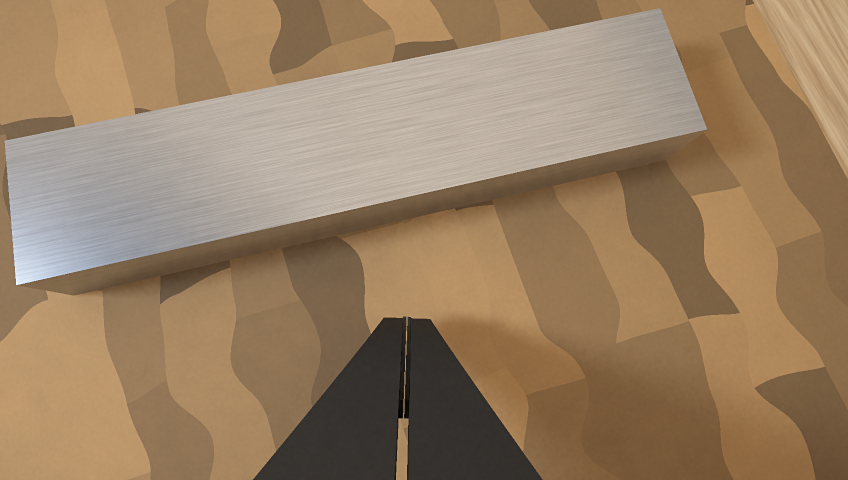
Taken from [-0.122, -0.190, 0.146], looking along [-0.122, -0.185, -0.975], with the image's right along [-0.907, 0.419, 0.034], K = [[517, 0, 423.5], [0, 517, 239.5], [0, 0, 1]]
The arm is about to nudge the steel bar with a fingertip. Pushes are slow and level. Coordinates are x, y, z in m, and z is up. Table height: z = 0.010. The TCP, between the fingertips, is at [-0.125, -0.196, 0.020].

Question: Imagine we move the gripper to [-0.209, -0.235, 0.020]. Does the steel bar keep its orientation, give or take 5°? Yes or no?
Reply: No
